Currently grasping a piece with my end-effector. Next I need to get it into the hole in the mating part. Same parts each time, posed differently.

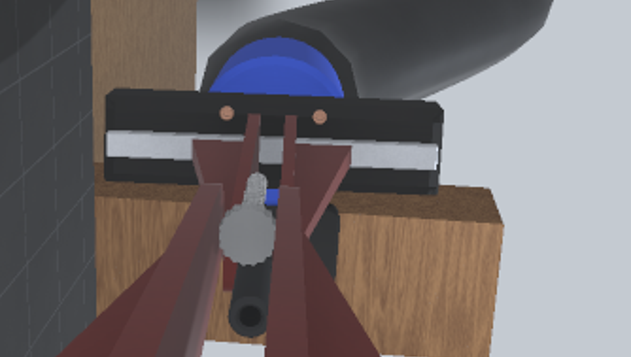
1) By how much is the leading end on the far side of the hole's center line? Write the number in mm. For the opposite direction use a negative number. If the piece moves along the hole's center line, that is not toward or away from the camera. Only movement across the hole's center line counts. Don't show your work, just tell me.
-28
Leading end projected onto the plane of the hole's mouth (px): (257, 182)
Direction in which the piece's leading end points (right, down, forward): [0.02, -0.19, 0.98]

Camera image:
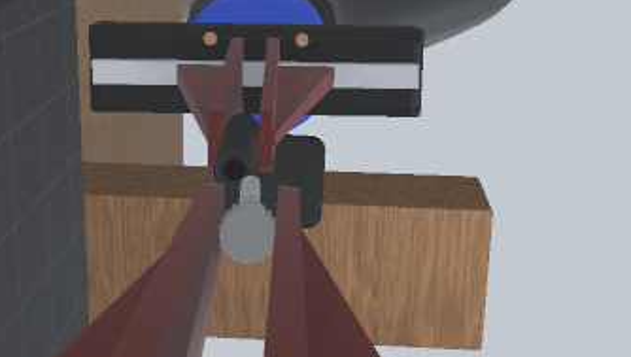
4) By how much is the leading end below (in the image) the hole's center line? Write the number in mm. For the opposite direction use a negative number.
0
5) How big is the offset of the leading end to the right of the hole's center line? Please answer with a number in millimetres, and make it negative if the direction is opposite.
4
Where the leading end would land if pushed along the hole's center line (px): (252, 172)
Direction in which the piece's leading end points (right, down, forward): [-0.02, -0.17, 0.99]

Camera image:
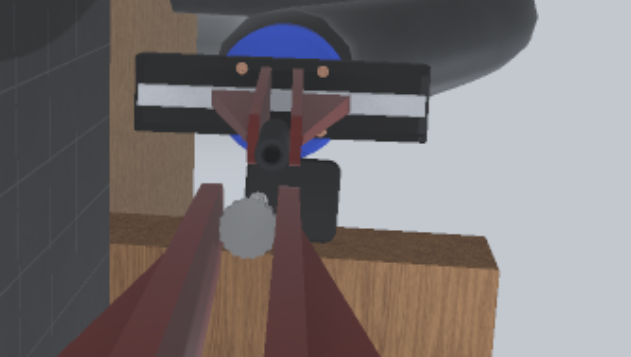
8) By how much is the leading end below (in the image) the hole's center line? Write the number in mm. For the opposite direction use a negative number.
1
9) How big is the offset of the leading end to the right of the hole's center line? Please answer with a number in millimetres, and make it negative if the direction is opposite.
-1
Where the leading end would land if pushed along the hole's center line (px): (266, 158)
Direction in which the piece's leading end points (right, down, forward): [0.03, -0.04, 1.00]

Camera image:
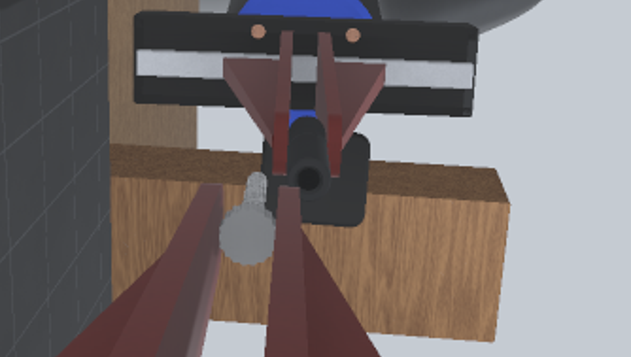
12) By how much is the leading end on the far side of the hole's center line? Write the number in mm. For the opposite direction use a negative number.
1
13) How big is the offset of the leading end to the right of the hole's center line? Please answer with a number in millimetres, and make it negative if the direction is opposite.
-10
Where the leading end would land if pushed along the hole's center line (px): (257, 180)
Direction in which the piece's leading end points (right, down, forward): [0.02, -0.20, 0.98]

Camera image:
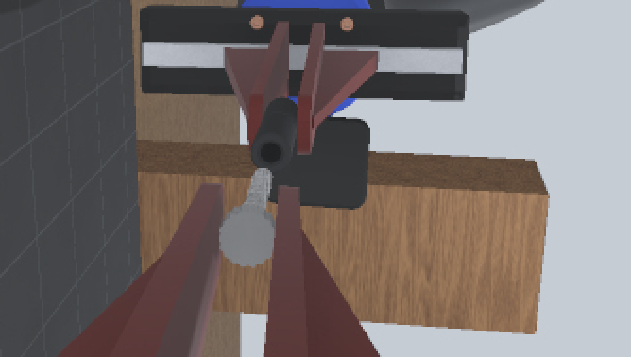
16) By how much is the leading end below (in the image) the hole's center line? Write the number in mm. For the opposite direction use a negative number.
0
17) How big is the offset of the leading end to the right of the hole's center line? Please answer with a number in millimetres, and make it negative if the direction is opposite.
0
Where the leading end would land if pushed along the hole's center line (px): (269, 154)
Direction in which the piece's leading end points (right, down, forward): [0.06, -0.23, 0.97]

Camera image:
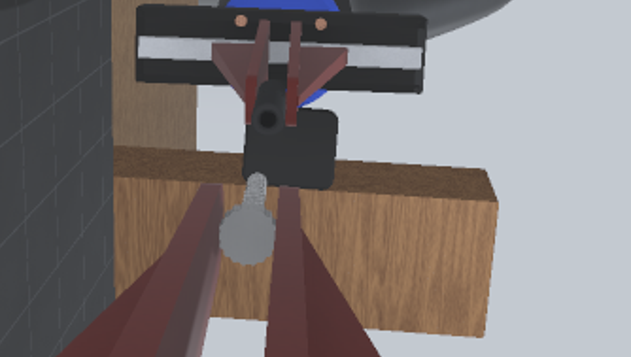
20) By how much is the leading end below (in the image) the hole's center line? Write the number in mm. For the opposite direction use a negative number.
0
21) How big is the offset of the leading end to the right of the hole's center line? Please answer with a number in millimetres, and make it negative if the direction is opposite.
0
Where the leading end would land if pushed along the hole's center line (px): (267, 120)
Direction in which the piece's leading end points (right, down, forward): [0.02, -0.19, 0.98]

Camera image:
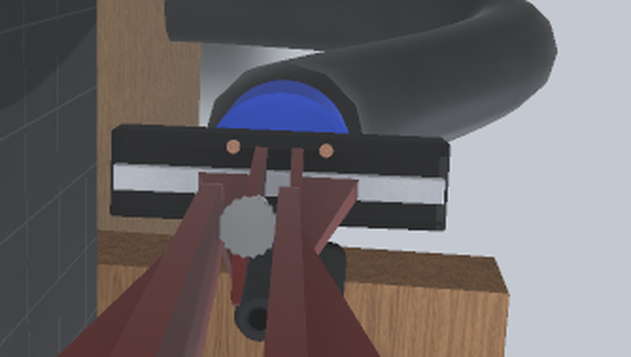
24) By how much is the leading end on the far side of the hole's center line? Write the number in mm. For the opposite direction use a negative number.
-23
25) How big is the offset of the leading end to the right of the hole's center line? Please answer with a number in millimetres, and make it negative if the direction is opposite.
-4
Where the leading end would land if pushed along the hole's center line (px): (258, 205)
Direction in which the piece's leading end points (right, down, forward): [0.03, -0.01, 1.00]
